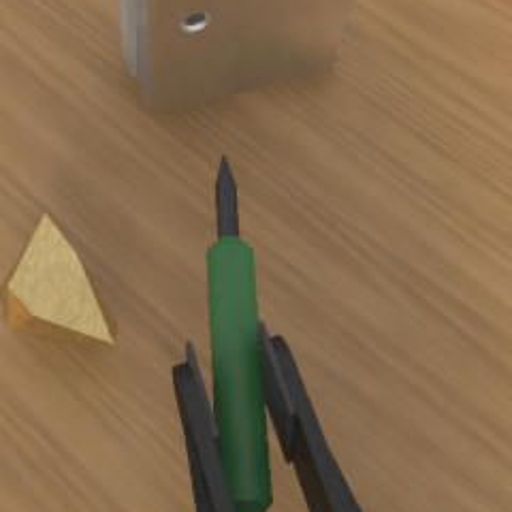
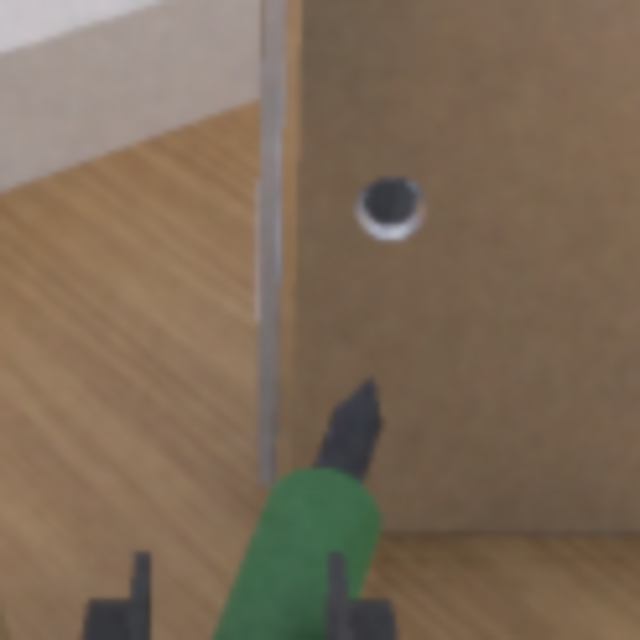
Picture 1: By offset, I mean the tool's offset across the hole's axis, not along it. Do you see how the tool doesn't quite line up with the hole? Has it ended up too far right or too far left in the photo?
It's ended up too far left.
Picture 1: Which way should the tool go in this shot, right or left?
It should go right.
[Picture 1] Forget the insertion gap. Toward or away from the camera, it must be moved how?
Away from the camera
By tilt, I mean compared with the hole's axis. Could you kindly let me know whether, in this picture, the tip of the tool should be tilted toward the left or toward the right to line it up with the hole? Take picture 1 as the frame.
The tip should be tilted toward the left.
